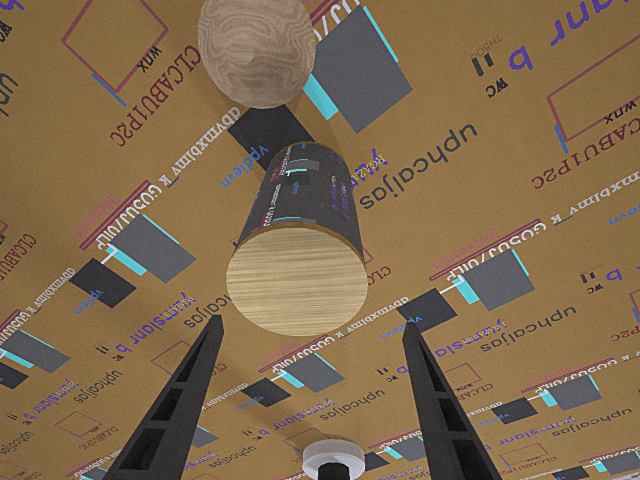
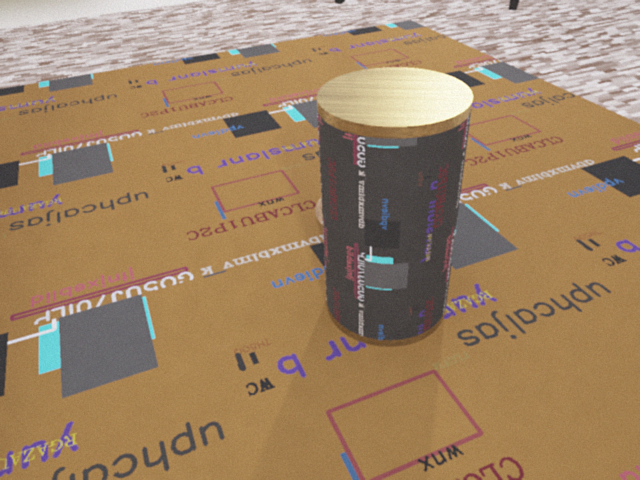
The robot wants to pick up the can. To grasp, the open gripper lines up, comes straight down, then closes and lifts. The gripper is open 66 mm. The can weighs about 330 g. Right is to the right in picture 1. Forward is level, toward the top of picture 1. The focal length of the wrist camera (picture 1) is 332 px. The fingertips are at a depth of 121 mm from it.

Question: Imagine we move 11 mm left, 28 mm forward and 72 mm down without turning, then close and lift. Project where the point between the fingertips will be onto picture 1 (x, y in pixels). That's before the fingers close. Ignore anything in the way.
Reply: (296, 178)

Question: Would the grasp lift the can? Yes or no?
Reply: No

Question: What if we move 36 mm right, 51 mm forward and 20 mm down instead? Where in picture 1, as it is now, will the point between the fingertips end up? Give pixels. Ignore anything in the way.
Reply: (421, 174)

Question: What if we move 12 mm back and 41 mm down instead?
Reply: (316, 280)

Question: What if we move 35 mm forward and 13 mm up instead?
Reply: (311, 272)

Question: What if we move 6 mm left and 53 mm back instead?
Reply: (302, 409)
